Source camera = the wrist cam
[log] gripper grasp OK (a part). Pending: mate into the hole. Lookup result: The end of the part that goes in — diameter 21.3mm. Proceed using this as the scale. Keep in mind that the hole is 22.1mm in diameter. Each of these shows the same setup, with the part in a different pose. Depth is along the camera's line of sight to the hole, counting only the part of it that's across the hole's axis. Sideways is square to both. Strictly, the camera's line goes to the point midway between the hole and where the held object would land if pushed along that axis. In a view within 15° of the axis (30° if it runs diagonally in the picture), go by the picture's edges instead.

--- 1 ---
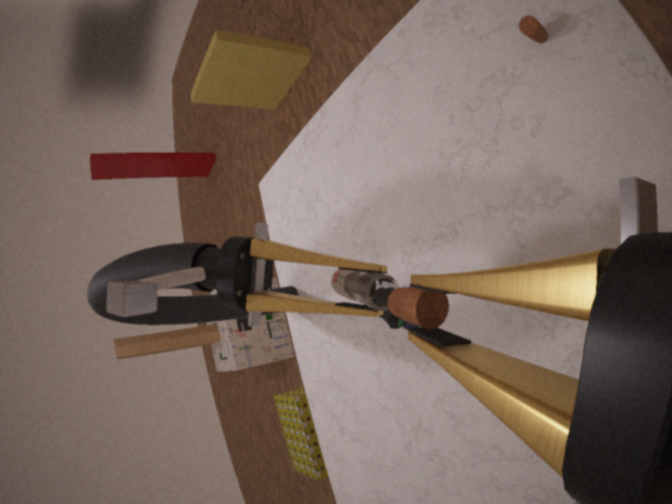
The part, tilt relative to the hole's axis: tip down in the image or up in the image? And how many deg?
Down, 4°
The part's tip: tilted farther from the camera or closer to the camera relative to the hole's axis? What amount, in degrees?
Closer, 8°
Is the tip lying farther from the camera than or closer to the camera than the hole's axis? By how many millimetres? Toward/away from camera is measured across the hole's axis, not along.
Closer, 10.4 mm
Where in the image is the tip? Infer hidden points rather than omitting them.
[400, 302]

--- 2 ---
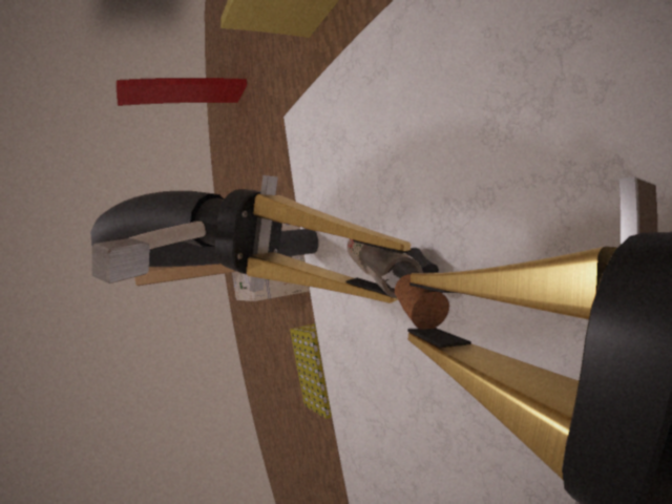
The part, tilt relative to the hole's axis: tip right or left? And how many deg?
Left, 2°
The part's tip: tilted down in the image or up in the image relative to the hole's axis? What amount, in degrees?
Up, 5°
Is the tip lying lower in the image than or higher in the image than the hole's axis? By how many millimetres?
Lower, 3.0 mm
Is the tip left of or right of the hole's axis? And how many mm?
Left, 0.2 mm
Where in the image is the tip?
[408, 288]

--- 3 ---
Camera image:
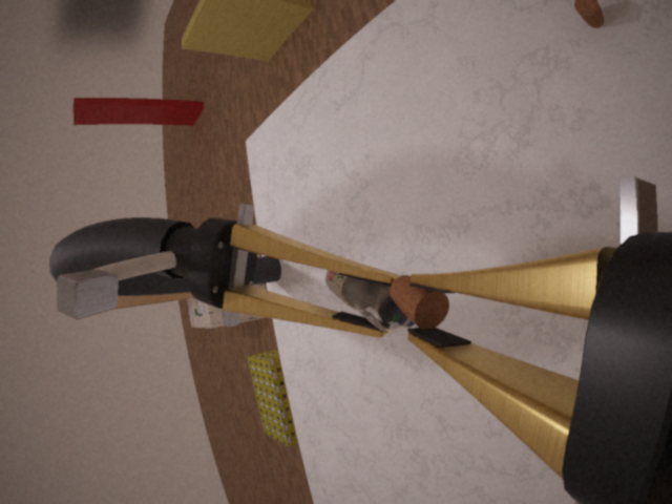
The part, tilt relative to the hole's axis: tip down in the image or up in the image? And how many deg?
Up, 6°
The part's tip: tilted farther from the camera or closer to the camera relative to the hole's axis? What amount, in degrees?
Closer, 7°
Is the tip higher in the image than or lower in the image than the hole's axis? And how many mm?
Higher, 14.8 mm
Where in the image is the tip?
[402, 288]

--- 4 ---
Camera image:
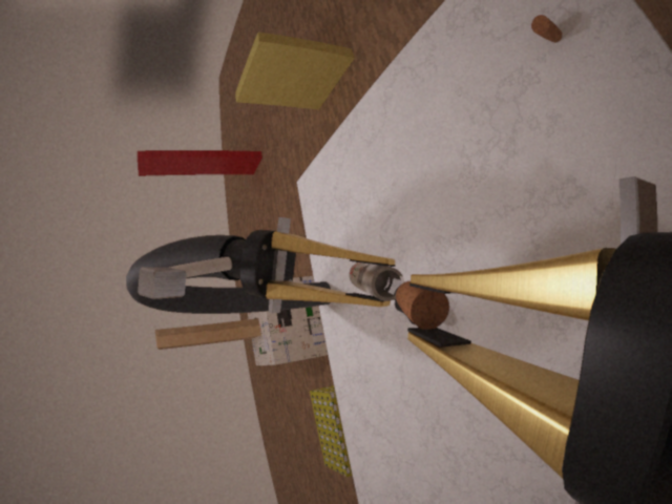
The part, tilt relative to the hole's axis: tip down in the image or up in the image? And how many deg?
Up, 6°
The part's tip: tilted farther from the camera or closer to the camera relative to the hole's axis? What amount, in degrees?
Closer, 5°
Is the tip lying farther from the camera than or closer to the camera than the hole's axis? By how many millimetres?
Closer, 5.3 mm
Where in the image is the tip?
[409, 294]

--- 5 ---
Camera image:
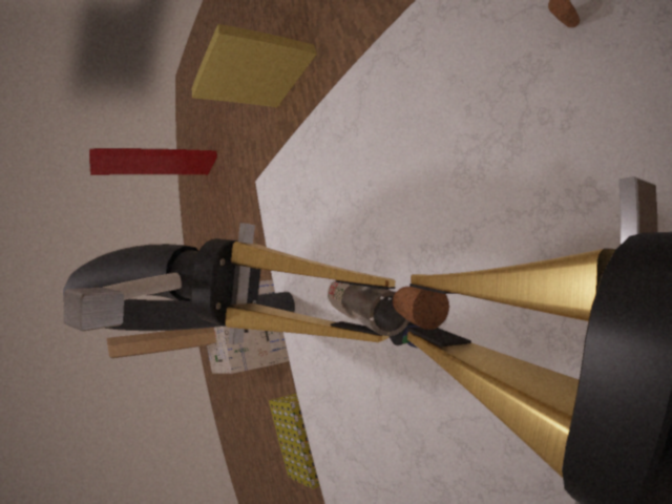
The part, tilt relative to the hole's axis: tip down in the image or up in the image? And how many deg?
0°
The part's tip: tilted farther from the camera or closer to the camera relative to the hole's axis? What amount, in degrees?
0°
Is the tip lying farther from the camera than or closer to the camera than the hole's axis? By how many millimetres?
Farther, 5.9 mm
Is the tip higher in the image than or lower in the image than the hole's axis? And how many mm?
Higher, 10.8 mm
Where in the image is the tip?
[406, 300]

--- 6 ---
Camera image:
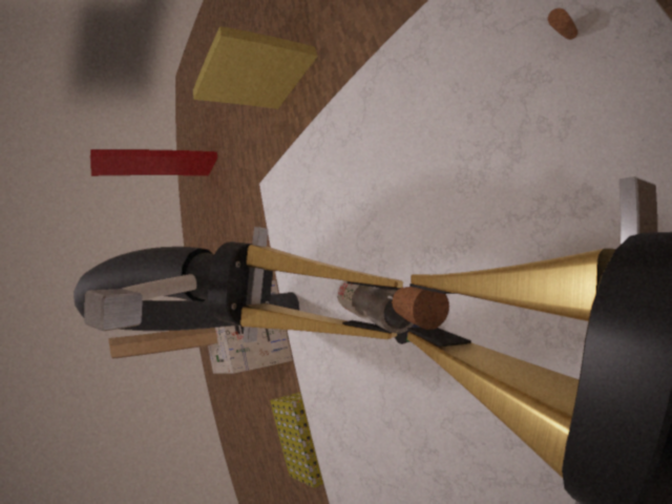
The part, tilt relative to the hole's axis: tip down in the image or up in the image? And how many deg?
Down, 1°
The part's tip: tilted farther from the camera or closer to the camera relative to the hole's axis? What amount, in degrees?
0°
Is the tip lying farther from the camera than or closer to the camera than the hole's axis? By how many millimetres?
Closer, 6.3 mm
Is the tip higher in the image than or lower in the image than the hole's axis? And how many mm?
Higher, 8.0 mm
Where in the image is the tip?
[405, 301]

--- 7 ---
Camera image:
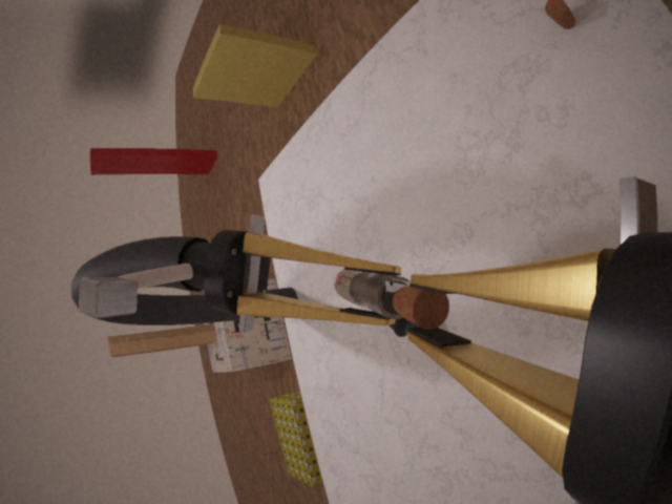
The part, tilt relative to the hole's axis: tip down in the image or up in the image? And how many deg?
0°
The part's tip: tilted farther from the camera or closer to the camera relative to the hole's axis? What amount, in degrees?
0°
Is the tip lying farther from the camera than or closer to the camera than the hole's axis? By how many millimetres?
0.0 mm
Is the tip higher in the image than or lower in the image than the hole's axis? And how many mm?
0.0 mm
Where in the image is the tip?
[405, 300]

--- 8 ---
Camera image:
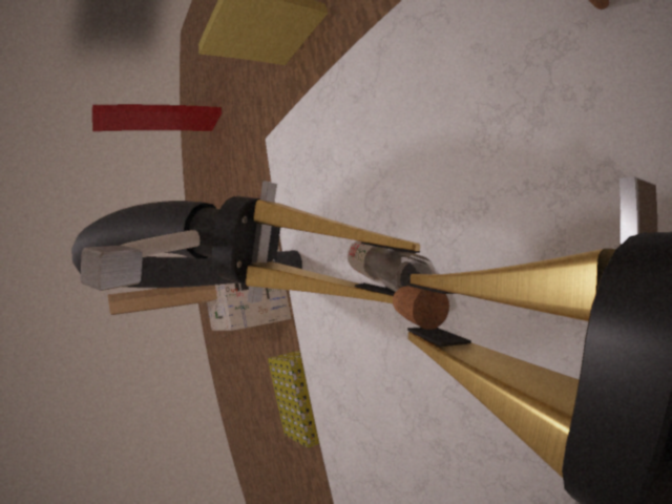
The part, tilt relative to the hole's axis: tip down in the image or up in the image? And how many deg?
Down, 6°
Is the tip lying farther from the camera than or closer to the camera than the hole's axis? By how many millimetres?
Closer, 1.0 mm
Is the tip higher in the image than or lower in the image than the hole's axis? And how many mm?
Lower, 15.5 mm
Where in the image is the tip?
[405, 300]
